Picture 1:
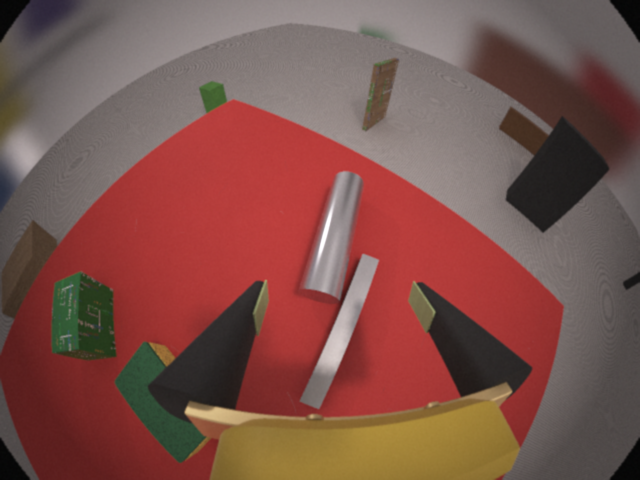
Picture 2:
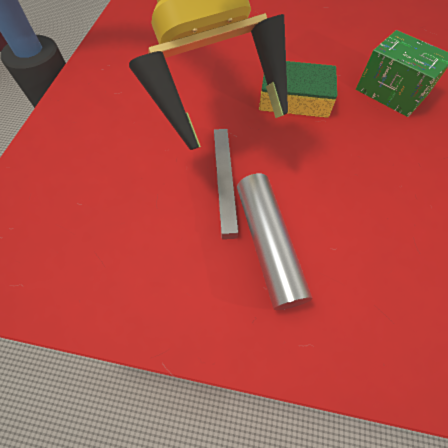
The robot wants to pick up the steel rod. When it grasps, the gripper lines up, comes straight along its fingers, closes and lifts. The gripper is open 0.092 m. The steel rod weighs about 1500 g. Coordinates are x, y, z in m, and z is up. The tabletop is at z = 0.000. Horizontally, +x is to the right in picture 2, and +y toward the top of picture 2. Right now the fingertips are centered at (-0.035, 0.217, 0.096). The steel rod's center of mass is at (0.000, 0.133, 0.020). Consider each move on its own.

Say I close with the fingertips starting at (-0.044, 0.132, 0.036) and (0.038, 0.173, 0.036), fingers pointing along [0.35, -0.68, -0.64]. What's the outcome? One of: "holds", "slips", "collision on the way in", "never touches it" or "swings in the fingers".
slips

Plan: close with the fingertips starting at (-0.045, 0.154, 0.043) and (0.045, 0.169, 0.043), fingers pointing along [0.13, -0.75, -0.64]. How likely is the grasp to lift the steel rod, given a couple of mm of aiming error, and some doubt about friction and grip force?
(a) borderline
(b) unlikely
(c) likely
b

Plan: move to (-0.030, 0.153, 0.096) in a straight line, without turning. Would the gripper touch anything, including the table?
No.
